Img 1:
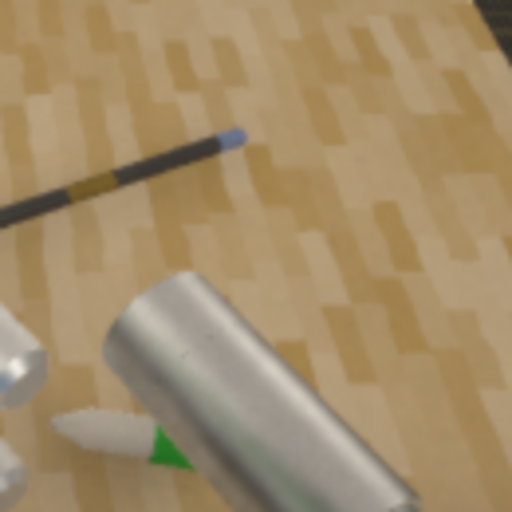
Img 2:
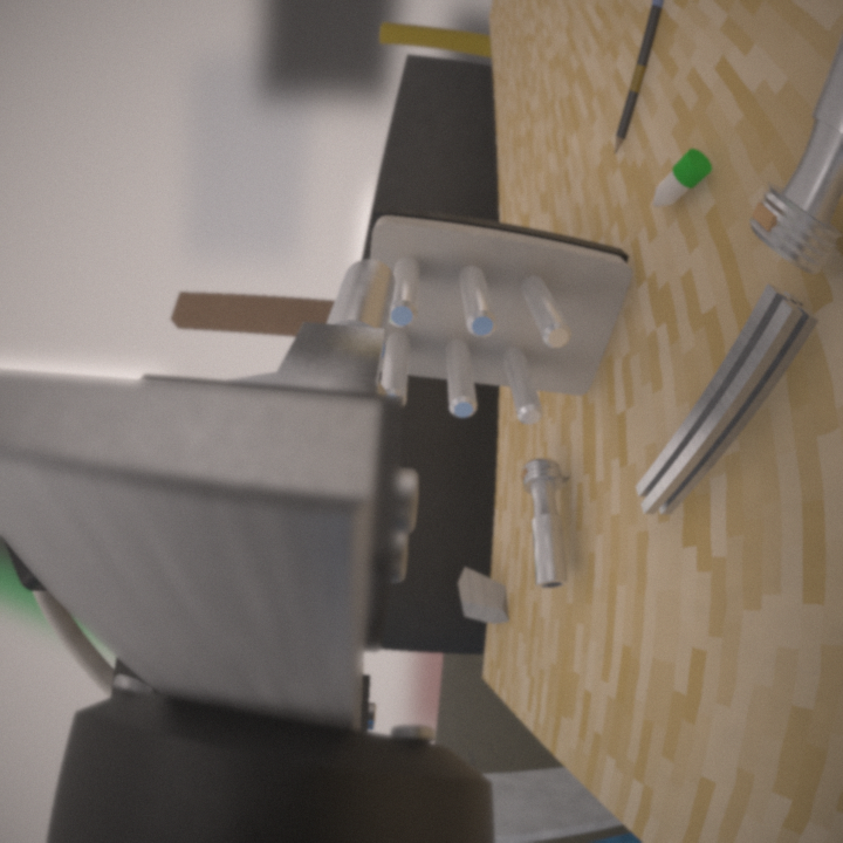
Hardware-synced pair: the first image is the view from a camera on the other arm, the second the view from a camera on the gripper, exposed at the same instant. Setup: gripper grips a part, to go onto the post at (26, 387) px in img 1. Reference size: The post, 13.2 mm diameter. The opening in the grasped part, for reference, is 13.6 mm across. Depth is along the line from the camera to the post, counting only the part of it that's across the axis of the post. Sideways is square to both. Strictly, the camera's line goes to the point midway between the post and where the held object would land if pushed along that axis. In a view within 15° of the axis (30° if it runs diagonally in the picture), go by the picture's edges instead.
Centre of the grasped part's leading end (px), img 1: (154, 320)
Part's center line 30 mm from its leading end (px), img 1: (288, 466)
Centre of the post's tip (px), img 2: (401, 315)
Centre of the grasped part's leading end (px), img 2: (369, 282)
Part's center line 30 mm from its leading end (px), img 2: (358, 322)
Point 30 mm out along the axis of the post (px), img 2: (397, 352)
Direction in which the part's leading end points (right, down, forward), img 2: [0.02, -0.70, 0.72]
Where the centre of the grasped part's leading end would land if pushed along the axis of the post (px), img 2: (371, 274)
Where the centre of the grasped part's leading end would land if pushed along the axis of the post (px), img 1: (119, 288)
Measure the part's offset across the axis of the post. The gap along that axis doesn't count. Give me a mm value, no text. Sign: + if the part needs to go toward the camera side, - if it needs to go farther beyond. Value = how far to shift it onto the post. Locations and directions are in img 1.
-2.7
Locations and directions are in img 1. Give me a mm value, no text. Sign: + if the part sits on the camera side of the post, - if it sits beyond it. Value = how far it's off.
2.7
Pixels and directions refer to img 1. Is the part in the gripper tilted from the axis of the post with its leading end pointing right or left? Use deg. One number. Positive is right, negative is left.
+4
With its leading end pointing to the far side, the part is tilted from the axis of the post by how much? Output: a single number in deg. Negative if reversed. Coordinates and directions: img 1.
+2
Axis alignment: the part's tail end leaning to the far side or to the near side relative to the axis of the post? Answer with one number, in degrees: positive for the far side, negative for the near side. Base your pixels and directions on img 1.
-2
